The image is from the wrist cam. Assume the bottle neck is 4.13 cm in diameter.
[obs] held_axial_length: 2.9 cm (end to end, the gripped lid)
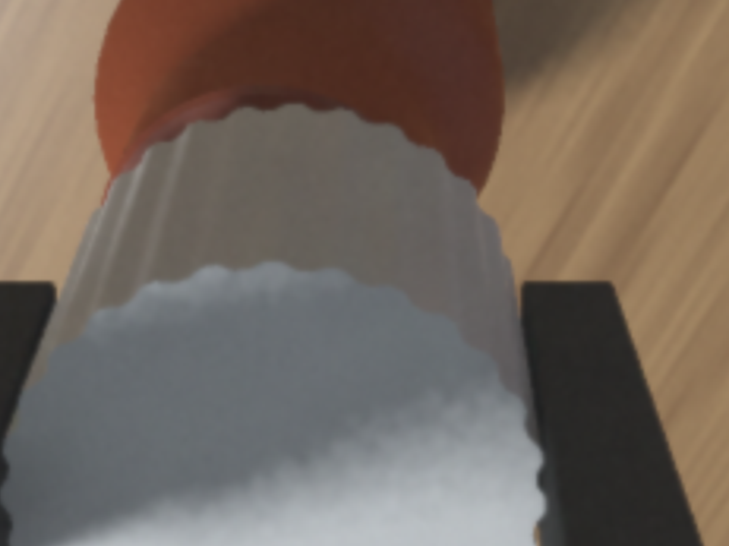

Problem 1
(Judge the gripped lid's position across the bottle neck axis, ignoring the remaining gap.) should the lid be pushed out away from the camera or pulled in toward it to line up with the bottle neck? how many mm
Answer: pushed out away from the camera, 2.2 mm

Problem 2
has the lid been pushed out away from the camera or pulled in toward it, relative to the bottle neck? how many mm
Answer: pulled in toward the camera, 2.2 mm

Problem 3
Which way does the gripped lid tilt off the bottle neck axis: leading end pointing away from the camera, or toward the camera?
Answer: Toward

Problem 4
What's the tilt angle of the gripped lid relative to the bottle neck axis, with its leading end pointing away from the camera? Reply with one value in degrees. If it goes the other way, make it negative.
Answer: -4
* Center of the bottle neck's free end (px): (267, 250)
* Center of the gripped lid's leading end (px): (293, 305)
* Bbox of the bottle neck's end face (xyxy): [102, 95, 432, 398]
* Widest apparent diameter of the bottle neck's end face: 331 px
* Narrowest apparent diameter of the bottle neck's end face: 302 px
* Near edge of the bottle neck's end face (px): (295, 97)
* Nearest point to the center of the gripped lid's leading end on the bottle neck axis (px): (252, 316)
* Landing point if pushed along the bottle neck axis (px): (304, 240)
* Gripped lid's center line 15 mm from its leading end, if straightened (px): (279, 389)
